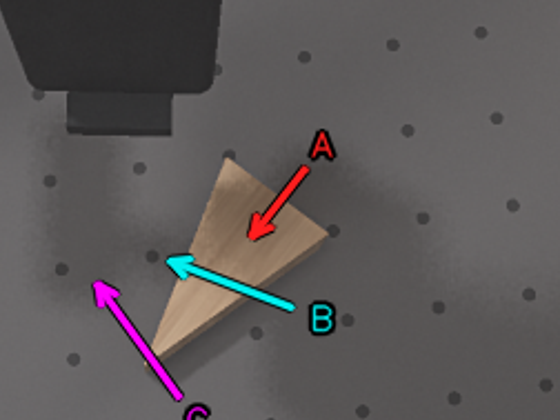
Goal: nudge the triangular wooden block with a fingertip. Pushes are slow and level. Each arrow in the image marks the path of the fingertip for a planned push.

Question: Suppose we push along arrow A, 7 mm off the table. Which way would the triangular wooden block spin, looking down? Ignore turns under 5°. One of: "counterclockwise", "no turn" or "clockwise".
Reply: no turn
